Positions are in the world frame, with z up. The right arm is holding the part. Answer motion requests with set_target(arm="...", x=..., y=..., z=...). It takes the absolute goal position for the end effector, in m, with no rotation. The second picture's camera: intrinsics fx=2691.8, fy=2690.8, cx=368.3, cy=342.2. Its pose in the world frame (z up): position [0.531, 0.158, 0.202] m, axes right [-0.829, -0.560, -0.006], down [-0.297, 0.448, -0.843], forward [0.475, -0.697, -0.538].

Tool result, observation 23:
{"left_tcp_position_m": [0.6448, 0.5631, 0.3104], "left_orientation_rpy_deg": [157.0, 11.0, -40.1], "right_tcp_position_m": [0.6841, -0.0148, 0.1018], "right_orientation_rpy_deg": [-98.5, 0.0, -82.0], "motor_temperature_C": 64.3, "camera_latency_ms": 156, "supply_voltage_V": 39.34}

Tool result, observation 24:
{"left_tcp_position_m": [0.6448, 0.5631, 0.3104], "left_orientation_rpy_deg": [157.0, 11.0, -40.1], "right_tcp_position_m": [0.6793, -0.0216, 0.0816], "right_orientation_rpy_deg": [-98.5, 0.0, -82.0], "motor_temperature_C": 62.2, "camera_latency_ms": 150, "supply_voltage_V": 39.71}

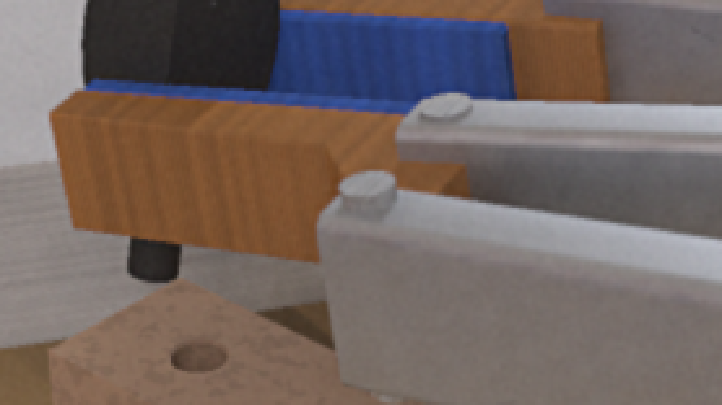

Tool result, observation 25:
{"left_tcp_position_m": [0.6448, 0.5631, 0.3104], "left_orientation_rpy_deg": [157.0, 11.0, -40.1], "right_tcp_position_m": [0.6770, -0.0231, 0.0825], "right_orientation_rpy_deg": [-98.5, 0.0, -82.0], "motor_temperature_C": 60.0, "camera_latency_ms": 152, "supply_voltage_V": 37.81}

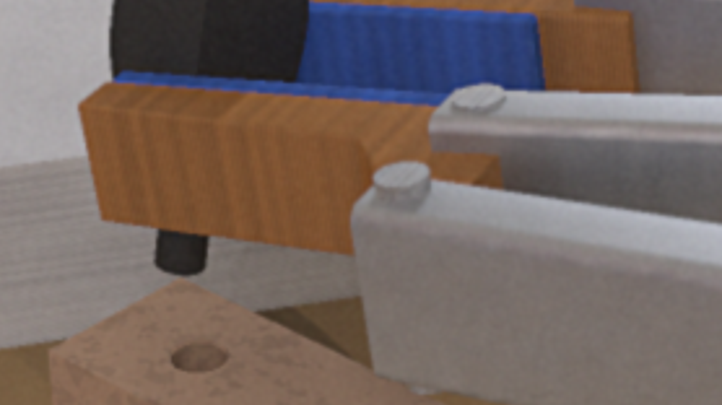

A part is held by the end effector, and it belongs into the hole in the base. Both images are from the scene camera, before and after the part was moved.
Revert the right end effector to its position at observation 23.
set_target(arm="right", x=0.6841, y=-0.0148, z=0.1018)
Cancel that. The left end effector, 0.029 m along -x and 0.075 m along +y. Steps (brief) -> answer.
Now at [0.6448, 0.5631, 0.3104]
Move by [-0.0290, 0.0750, 0.0000]
x: 0.6448 - 0.0290 = 0.6158
y: 0.5631 + 0.0750 = 0.6381
z: 0.3104 + 0.0000 = 0.3104
Final answer: set_target(arm="left", x=0.6158, y=0.6381, z=0.3104)
